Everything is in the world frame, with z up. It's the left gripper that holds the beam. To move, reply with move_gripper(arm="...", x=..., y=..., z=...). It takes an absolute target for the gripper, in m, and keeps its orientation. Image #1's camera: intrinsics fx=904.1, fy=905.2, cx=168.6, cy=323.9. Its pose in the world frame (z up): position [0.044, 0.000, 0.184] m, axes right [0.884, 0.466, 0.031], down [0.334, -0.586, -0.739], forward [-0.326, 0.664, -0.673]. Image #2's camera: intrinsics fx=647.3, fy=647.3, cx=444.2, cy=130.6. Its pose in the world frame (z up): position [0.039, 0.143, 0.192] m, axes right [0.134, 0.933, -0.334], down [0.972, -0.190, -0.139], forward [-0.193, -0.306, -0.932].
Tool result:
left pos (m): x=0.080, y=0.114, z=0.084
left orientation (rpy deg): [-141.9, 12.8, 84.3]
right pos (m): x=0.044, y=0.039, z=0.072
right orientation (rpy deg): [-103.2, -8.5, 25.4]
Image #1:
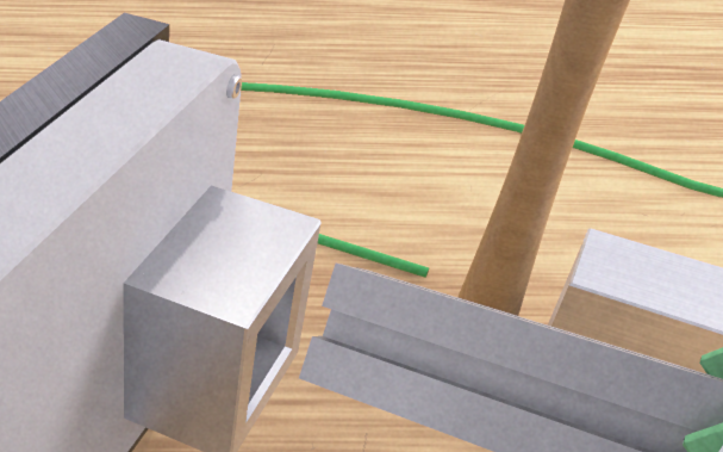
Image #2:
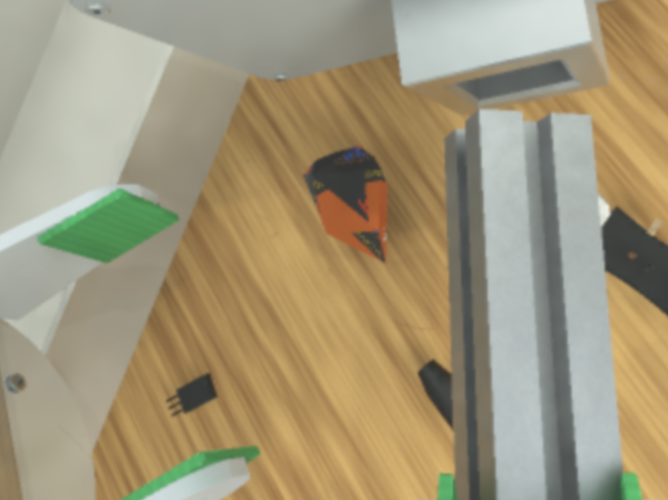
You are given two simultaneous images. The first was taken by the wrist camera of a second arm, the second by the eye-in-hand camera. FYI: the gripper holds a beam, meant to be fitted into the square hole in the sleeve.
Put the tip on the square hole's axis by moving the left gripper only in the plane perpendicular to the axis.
move_gripper(arm="left", x=0.080, y=0.114, z=0.075)
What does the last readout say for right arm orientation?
[-103.2, -8.5, 25.4]
